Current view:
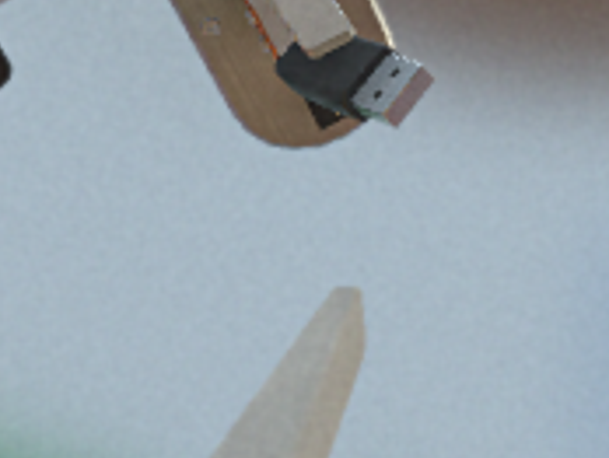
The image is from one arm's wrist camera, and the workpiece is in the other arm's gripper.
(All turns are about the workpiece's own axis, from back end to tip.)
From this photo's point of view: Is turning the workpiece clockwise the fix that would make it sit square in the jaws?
yes

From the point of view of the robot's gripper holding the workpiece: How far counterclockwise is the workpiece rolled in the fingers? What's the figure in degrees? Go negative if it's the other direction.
-17.3

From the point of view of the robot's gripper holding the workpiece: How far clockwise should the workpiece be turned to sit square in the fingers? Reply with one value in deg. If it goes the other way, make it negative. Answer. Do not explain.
-17.3

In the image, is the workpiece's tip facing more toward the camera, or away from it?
toward
